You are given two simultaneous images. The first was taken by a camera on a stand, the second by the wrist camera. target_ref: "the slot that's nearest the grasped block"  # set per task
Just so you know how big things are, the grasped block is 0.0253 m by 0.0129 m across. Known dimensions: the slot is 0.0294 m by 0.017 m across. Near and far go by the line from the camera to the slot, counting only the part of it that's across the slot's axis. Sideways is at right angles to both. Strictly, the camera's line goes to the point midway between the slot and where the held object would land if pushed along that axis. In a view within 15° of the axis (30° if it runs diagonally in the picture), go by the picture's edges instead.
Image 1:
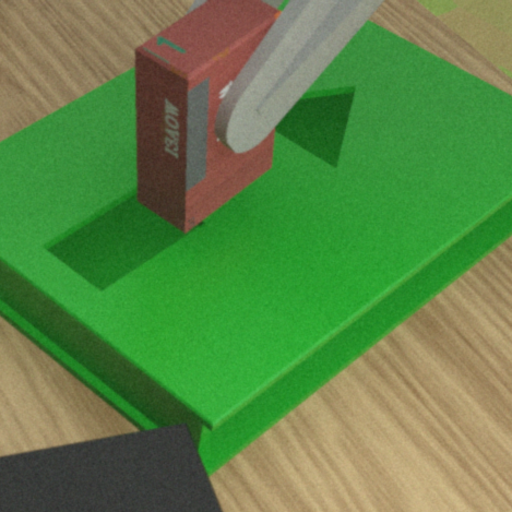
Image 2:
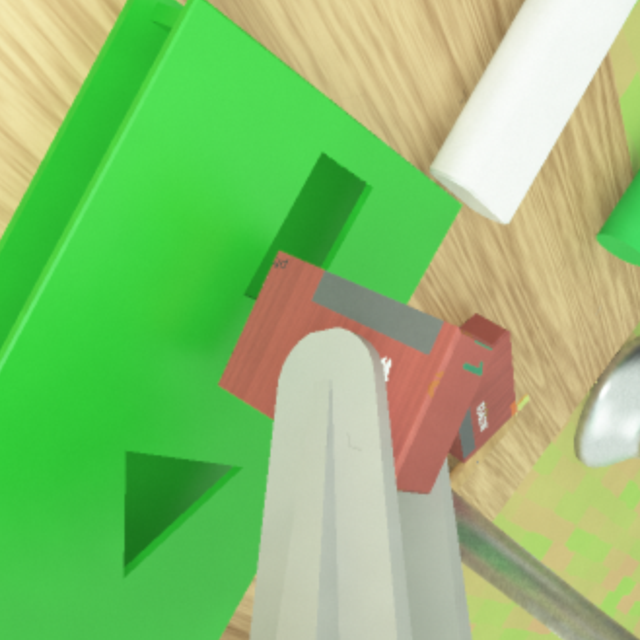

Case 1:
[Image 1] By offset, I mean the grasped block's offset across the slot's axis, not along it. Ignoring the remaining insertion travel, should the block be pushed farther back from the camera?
No.

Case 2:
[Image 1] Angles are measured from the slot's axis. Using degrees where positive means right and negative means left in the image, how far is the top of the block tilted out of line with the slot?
-5°

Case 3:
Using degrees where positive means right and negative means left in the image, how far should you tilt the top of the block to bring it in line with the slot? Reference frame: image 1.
5°

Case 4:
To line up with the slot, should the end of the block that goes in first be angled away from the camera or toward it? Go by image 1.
toward

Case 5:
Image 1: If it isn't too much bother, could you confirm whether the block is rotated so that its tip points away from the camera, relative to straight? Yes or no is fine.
Yes

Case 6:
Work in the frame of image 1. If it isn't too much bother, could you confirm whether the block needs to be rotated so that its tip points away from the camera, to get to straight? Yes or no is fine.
No

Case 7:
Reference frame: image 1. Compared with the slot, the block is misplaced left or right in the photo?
Right

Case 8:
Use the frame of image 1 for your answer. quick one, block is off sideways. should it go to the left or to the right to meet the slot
to the left
